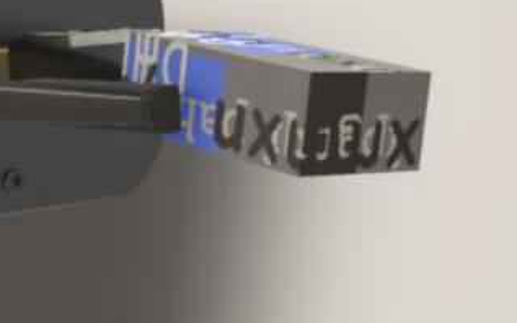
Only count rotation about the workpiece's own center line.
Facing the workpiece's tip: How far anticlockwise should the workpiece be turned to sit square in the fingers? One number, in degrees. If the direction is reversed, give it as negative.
5
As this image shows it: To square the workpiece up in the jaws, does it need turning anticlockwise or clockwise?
anticlockwise
